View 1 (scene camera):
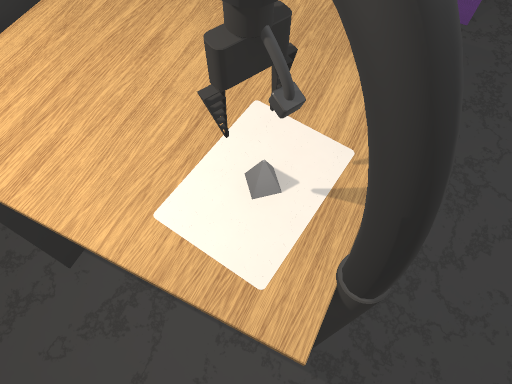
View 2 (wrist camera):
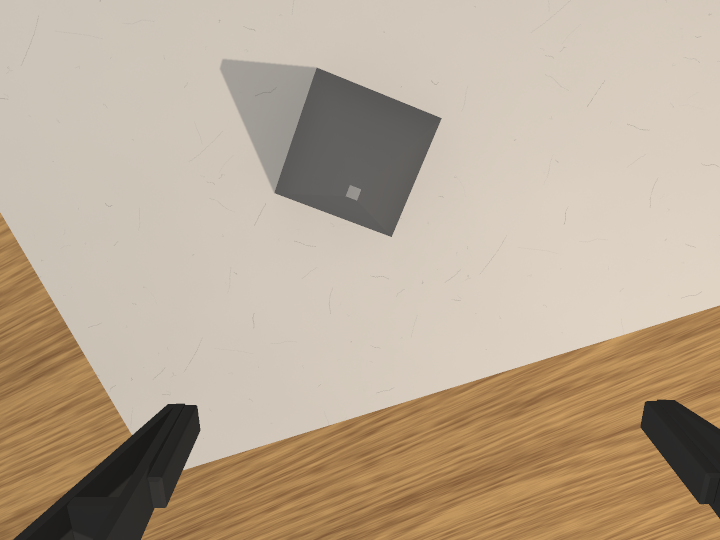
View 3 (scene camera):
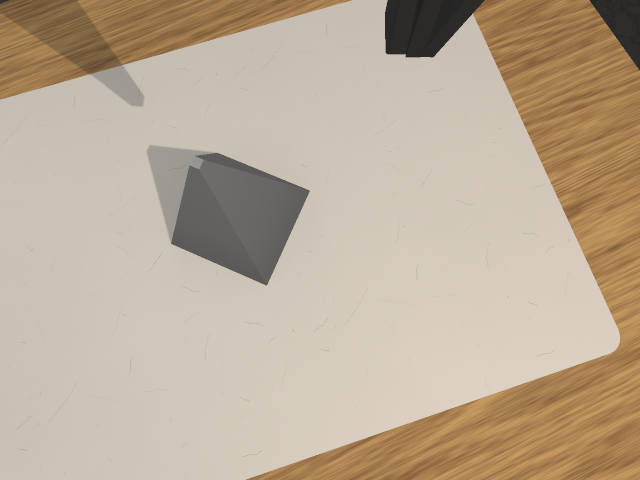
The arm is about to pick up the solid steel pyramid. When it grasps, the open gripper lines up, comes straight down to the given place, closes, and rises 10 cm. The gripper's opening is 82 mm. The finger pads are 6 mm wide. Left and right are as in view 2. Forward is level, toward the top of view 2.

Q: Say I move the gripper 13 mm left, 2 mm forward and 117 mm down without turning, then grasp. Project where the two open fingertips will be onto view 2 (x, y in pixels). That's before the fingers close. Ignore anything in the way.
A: (249, 233) and (465, 231)

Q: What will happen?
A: The fingers miss it, and close on air.
